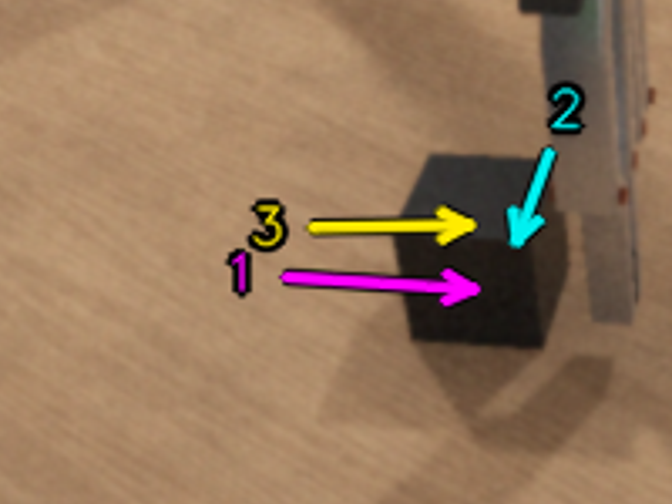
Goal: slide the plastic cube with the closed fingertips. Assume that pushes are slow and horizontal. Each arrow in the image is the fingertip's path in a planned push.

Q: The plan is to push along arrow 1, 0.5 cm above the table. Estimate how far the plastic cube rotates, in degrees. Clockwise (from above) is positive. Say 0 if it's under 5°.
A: 0
